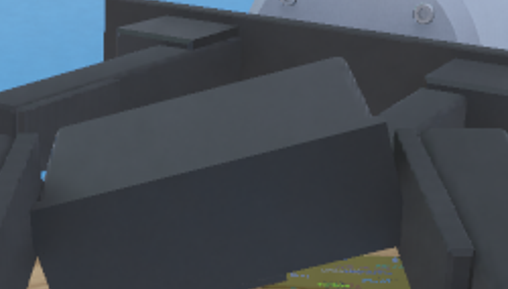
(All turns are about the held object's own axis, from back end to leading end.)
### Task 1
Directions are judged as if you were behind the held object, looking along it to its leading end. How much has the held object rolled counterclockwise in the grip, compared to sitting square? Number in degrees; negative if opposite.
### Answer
14
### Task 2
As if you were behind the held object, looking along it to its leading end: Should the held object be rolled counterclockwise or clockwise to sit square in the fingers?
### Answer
clockwise
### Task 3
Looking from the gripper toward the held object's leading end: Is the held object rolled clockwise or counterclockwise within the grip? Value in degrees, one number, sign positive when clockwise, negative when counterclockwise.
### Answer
-14
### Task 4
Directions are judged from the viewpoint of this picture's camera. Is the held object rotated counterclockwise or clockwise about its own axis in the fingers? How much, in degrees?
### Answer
14° counterclockwise
